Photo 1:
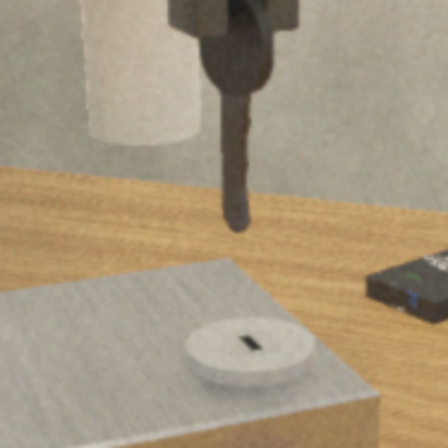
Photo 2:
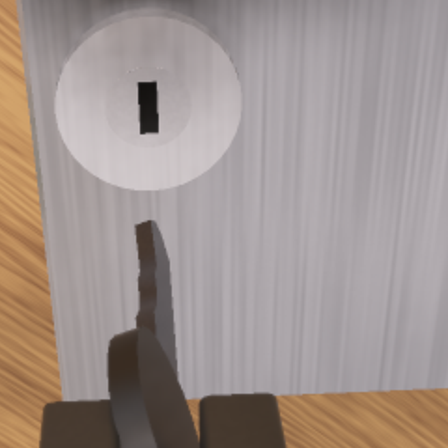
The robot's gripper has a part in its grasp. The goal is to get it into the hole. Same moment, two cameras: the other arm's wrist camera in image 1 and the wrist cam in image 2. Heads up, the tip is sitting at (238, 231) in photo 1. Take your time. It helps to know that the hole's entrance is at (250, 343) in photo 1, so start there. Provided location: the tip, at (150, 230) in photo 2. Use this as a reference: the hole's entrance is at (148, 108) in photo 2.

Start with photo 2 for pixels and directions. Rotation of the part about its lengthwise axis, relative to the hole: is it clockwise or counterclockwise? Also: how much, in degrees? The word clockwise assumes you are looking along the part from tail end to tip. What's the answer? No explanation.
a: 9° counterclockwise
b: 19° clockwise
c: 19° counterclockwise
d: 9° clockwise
c
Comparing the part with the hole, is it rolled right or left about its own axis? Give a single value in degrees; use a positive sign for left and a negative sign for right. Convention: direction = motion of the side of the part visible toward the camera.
+19
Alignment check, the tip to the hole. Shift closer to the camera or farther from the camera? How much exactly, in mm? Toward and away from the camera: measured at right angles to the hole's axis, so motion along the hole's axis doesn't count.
8.9 mm closer
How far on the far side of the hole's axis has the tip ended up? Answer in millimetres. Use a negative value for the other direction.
+8.9
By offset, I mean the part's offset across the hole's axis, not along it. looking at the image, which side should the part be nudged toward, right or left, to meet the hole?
right
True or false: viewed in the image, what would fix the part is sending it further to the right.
True
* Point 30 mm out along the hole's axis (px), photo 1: (249, 227)
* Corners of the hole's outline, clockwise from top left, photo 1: (237, 336), (249, 334), (263, 349), (251, 351)
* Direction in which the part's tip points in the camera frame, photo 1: [0.02, 0.91, 0.41]
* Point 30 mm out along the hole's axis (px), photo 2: (152, 191)
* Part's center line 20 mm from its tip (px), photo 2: (154, 305)
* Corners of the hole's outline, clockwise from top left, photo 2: (137, 82), (156, 81), (158, 133), (140, 134)
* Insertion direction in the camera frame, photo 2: [0.01, -0.55, 0.83]
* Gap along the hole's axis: 26.2 mm
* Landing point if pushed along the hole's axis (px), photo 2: (147, 155)
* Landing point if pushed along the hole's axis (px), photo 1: (239, 329)
